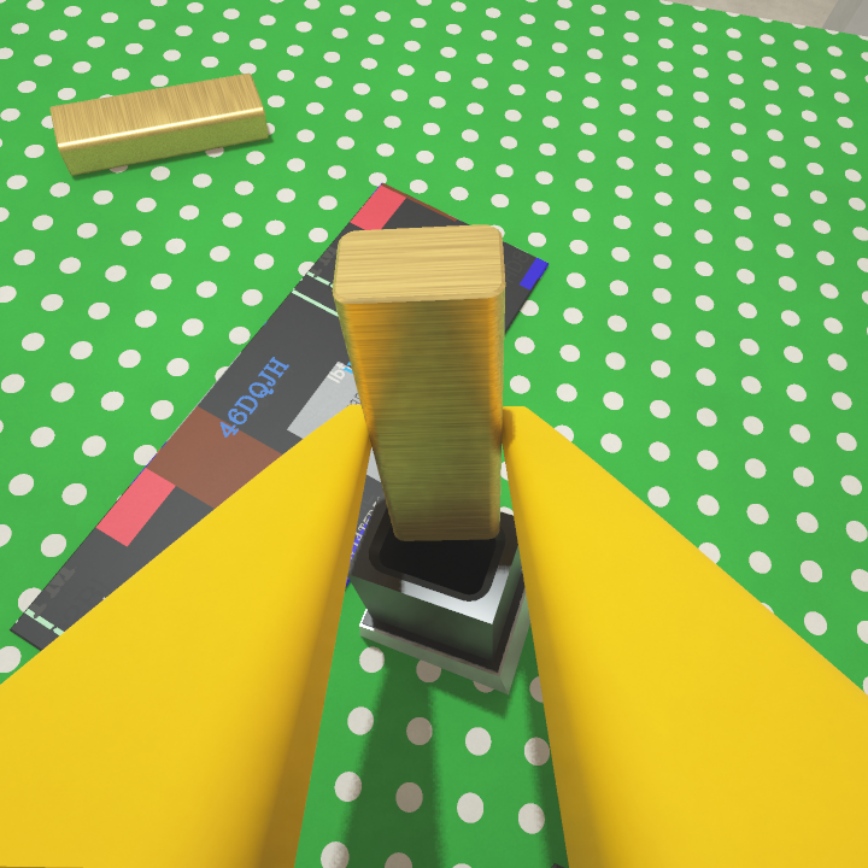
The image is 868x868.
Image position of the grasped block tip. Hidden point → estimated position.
x=446, y=511
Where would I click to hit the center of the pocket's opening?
x=436, y=546
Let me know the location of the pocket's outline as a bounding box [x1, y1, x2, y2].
[373, 500, 499, 595]
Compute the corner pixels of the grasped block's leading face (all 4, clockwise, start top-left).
x=398, y=487, x=495, y=484, x=497, y=538, x=396, y=540
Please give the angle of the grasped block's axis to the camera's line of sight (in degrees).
28
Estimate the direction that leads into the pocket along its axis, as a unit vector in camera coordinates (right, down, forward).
[0.08, 0.48, 0.87]
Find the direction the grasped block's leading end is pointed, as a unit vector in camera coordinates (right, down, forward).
[0.07, 0.55, 0.83]
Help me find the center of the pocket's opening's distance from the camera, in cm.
15.7 cm
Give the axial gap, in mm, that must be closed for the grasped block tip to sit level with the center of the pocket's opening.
0.8 mm
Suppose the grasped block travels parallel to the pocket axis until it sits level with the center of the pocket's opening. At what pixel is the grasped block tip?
x=446, y=513
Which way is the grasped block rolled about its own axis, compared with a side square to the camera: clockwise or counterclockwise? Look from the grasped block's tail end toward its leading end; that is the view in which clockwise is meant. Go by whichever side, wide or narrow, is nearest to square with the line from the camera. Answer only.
clockwise
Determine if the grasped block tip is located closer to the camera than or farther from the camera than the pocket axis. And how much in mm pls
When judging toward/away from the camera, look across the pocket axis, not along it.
7.2 mm farther
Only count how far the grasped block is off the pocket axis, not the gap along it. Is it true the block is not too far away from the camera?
No
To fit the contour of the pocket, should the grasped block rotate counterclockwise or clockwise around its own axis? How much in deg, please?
20° clockwise
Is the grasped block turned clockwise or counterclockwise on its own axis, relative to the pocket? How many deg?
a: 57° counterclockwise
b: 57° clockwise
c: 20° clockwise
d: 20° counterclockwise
d
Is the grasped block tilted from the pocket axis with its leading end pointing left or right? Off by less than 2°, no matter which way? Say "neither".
neither
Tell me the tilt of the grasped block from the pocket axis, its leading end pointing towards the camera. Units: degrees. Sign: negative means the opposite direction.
5
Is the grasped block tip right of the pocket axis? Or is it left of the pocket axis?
right
